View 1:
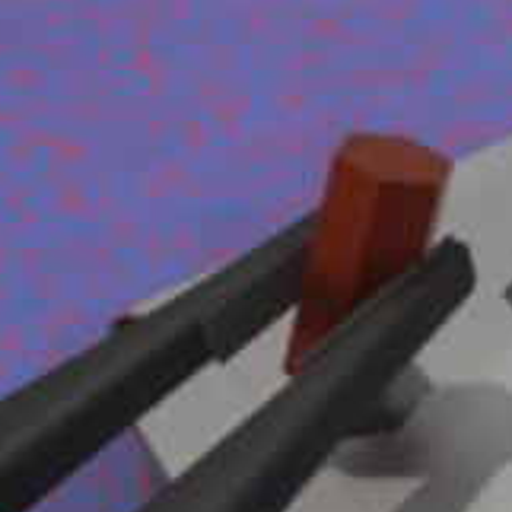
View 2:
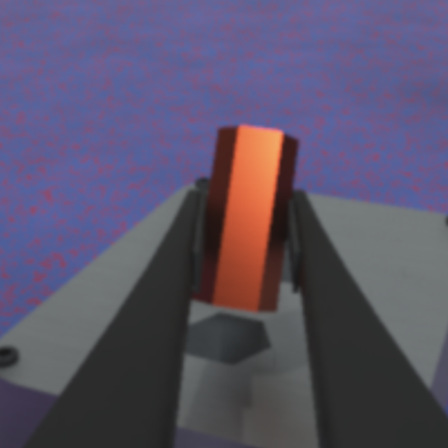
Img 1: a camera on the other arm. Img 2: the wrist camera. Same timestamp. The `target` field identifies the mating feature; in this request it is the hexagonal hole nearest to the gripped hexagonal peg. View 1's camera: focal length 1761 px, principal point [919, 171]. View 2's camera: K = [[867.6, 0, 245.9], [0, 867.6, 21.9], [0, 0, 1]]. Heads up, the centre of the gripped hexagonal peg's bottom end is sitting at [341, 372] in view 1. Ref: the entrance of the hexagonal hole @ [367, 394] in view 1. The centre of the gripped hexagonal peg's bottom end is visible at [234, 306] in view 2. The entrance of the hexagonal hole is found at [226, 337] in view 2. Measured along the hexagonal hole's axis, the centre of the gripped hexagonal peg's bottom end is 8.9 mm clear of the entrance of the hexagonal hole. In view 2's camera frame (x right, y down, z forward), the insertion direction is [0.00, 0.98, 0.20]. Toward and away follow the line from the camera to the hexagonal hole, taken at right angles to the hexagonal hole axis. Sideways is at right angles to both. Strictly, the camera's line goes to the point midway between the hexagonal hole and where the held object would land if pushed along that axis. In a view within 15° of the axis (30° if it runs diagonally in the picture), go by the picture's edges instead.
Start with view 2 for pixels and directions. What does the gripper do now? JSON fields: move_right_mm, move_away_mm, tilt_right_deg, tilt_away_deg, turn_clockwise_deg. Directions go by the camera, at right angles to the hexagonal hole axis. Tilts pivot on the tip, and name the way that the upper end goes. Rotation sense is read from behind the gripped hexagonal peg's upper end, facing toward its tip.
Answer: {"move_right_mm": -1.6, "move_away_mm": 4.0, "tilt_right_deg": -9, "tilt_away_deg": -26, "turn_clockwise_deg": 21}
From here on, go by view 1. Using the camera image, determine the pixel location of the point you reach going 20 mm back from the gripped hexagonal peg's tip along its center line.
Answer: [372, 247]
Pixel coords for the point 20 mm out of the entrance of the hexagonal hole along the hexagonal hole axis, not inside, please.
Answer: [334, 293]
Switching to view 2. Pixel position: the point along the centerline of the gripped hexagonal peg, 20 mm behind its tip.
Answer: [249, 201]
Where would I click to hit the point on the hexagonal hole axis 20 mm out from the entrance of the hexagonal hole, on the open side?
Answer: [225, 244]
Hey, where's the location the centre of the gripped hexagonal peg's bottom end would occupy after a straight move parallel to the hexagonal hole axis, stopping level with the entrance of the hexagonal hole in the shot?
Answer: [234, 348]
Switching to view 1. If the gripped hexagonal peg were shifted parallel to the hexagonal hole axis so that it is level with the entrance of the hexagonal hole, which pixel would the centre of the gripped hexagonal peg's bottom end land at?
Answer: [356, 416]
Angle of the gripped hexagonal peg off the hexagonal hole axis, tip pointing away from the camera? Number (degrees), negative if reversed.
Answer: -8
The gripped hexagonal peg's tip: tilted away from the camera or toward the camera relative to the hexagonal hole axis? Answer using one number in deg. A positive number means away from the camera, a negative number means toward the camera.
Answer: -8
